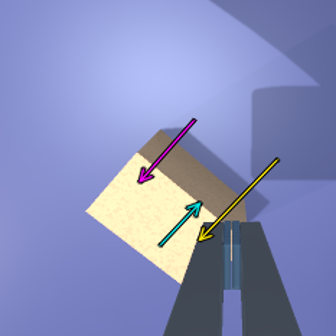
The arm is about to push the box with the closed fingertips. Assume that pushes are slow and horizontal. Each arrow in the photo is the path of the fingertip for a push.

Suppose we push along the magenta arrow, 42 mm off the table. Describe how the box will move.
It slides, and turns counterclockwise by about 35° (seen from above).
